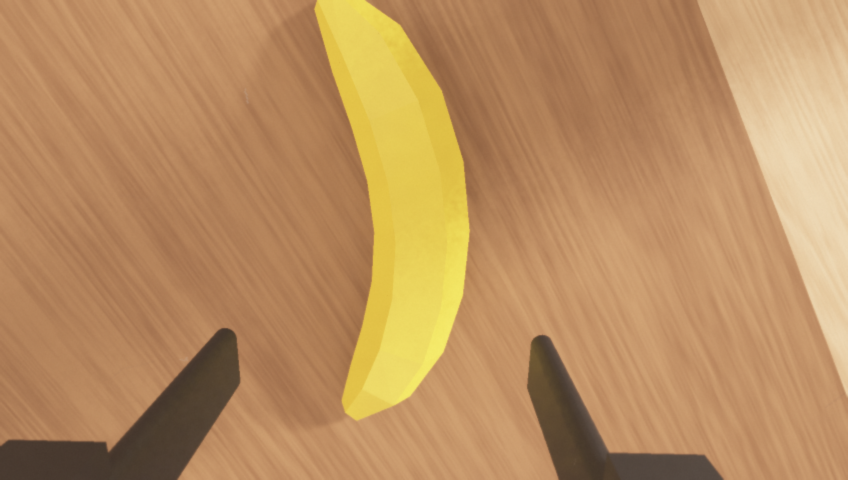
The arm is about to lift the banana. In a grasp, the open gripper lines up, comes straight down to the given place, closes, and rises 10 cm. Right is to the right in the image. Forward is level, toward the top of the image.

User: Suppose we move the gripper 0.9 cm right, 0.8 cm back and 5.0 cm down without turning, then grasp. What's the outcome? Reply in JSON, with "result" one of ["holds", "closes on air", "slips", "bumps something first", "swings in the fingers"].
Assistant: {"result": "holds"}

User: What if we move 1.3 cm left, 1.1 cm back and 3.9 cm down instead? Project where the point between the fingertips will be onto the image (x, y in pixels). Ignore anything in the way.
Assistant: (356, 333)

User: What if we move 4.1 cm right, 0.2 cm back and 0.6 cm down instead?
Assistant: (528, 355)

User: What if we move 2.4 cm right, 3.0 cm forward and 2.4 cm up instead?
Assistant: (484, 289)

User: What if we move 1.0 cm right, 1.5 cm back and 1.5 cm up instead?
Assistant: (421, 446)

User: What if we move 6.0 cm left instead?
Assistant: (163, 359)

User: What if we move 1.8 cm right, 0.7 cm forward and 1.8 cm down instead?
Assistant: (446, 311)

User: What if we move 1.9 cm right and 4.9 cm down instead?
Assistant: (445, 294)

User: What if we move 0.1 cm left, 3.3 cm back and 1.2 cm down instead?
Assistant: (386, 434)
